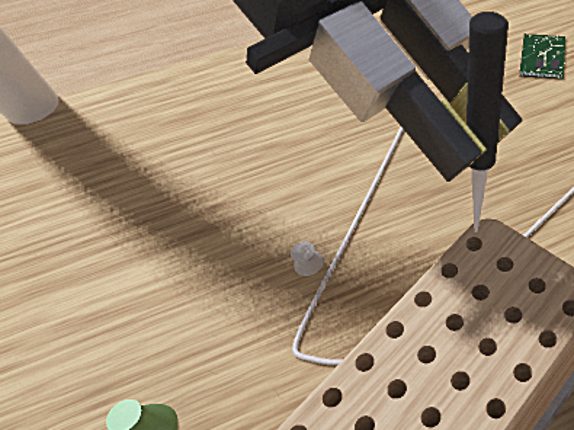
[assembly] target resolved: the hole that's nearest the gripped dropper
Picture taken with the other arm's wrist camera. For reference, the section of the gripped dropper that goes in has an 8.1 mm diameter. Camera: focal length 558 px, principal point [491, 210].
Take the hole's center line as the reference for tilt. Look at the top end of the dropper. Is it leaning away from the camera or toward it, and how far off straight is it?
Away from the camera, 4 degrees
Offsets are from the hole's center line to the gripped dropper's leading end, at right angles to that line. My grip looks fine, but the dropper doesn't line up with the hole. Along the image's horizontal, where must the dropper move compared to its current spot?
To the left of it.
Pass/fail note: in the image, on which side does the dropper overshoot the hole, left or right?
Right
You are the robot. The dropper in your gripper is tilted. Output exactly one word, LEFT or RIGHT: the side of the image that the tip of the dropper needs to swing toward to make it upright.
RIGHT
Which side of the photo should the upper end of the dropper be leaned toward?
The left.
